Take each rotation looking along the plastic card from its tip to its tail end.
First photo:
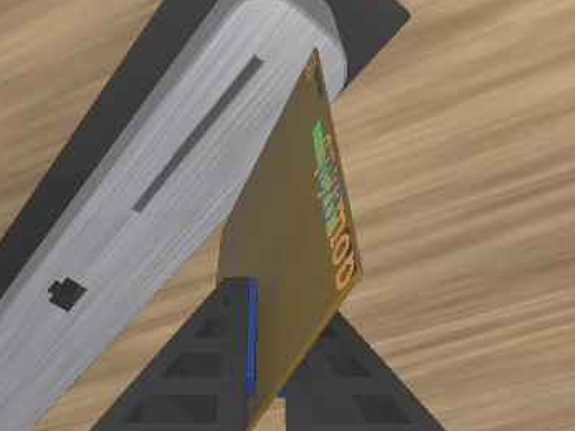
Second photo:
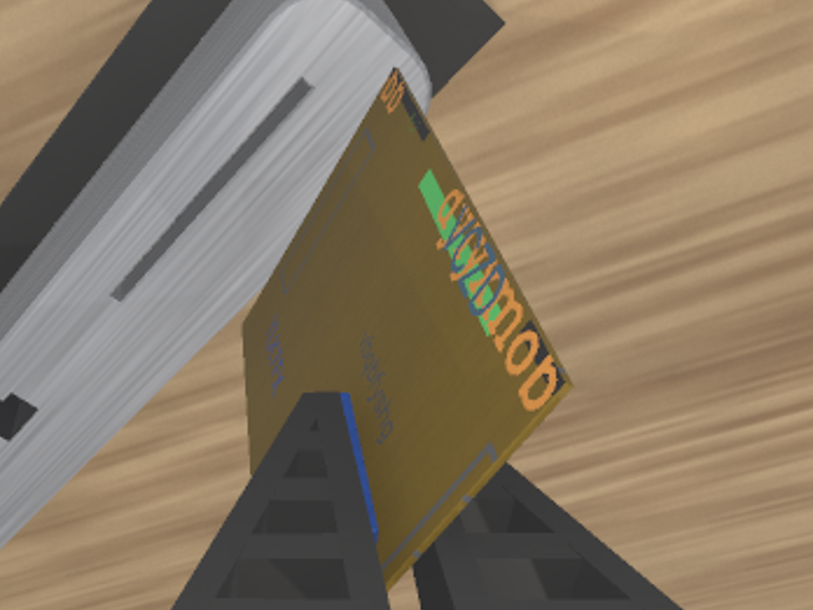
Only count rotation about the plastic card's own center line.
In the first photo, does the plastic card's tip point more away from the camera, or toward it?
Away

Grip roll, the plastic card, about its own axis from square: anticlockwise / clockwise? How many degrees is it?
Anticlockwise, 26.3 deg

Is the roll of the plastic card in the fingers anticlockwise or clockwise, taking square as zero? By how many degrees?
Anticlockwise, 26.3 deg
